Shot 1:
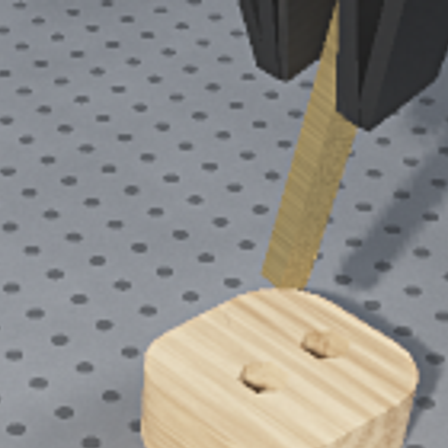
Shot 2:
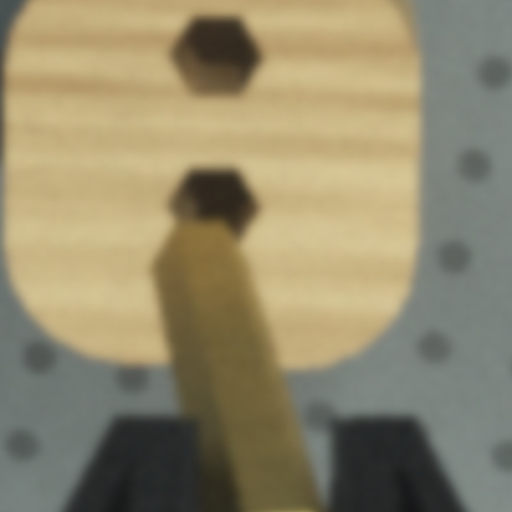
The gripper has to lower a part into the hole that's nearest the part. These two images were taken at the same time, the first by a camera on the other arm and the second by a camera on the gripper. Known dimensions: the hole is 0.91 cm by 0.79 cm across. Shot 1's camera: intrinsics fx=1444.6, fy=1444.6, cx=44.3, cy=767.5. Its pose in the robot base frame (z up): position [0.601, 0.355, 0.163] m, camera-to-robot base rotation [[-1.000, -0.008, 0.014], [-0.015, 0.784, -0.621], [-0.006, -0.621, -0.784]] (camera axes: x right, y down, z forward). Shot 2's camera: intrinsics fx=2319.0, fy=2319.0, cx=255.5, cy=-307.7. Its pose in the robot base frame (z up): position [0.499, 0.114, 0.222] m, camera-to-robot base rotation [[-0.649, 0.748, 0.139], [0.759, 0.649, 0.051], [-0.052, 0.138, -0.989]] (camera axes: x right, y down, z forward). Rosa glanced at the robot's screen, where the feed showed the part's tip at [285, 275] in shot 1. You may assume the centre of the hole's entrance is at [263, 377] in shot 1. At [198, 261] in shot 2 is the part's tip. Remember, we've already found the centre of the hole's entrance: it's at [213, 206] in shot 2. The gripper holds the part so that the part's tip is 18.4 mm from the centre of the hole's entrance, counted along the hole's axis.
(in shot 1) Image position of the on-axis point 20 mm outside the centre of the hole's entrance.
[278, 270]
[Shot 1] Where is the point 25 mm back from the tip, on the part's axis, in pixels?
[326, 137]
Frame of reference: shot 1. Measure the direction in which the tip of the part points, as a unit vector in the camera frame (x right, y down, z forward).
[-0.09, 0.49, 0.87]
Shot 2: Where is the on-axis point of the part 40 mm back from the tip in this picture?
[258, 492]
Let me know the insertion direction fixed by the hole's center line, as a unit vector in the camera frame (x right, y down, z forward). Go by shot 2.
[0.05, -0.14, 0.99]
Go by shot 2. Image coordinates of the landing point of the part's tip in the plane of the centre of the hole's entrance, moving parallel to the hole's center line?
[213, 186]
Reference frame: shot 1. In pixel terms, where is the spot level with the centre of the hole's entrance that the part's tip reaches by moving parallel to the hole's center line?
[272, 372]
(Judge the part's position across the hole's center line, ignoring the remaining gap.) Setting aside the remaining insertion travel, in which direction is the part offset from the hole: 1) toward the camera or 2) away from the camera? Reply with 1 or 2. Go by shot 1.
2
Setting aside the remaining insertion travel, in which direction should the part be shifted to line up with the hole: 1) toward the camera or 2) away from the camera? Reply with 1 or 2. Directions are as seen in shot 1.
1
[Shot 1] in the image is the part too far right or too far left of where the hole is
too far right
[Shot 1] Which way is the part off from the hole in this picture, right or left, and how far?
Right, 1 mm
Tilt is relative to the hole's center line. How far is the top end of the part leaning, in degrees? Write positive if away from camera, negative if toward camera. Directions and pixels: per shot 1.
-8°
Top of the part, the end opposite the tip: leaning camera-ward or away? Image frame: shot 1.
Camera-ward
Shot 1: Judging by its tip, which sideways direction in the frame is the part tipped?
Left
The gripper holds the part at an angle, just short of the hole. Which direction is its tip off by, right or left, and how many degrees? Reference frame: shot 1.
Left, 7 degrees
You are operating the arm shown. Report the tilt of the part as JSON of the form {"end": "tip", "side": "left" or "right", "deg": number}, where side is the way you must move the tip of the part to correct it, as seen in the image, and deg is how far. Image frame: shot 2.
{"end": "tip", "side": "right", "deg": 10}
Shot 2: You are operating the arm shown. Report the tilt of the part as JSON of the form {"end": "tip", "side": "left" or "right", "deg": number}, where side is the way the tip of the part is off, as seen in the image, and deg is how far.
{"end": "tip", "side": "left", "deg": 10}
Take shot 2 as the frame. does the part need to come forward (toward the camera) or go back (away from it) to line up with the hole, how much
back, 2 mm
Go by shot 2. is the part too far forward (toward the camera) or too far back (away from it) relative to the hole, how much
too far forward, 2 mm
